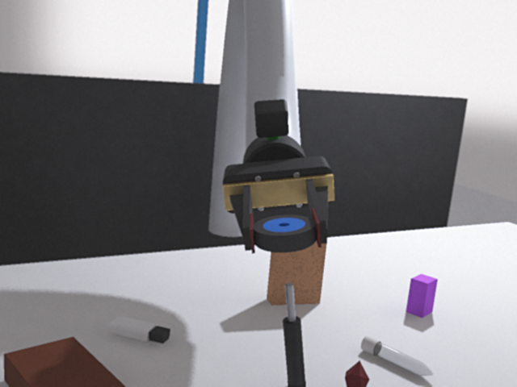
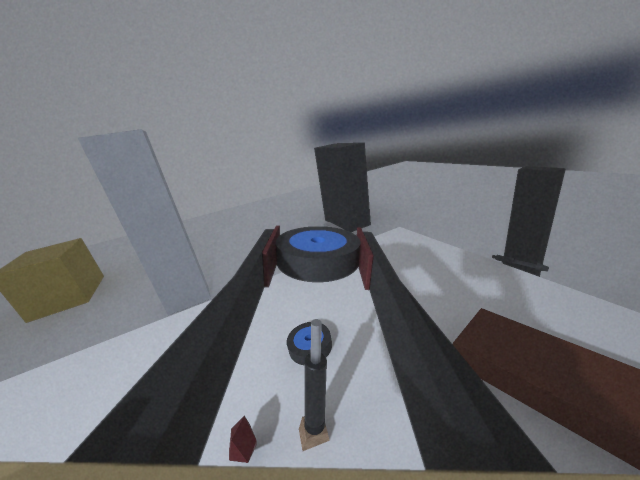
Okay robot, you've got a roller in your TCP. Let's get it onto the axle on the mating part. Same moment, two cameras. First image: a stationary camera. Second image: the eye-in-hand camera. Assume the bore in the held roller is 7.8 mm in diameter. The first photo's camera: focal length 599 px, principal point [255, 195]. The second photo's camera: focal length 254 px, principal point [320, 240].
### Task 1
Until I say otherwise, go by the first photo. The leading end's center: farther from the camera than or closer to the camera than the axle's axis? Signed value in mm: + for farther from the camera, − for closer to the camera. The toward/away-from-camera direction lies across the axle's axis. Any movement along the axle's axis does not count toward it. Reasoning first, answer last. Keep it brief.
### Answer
The first photo: leading end at [285, 241], axle at [288, 284]
The second photo: leading end at [318, 261], axle at [316, 322]
Let g be the gap along the axis, d the offset away from the first photo's camera, and s the offset to the right in the first photo
s ≈ -0.2 mm
In the first photo it looks 30.6 mm out along the axis: 0.91 g + 0.42 d = 30.6
In the second photo it looks 31.5 mm out along the axis: 0.77 g - 0.64 d + 0.02 s = 31.5
Solving: g = 36.2 mm, d = -5.6 mm
Answer: -5.6
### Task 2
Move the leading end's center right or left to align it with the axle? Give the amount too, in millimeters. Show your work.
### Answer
Leading end at [285, 241], axle at [288, 284]
Gap along the axis ≈ 36.3 mm
Pushed straight on, it lands at [288, 288]
Its miss has a component of 0.3 px left
Scale that way ≈ 1.36 px/mm
Offset = 0.3 / 1.36 = 0.2 mm
Answer: right, 0.2 mm
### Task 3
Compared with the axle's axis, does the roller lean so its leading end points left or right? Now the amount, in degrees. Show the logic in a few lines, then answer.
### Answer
Leading end at [285, 241]
10 mm back along its center line: [284, 228]
If it were straight, that would be at [284, 228]
The difference has a component of 0.2 px right
At about 1.41 px/mm, that's 0.2 / 1.41 = 0.1 mm
Its back end leans asin(0.1 / 10) = 1° that way, so its leading end points left
Answer: left, 1°
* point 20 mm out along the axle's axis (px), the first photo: [286, 259]
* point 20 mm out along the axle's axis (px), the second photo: [316, 293]
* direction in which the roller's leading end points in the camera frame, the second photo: [0.00, 0.93, 0.37]
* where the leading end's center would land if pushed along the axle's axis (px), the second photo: [317, 316]
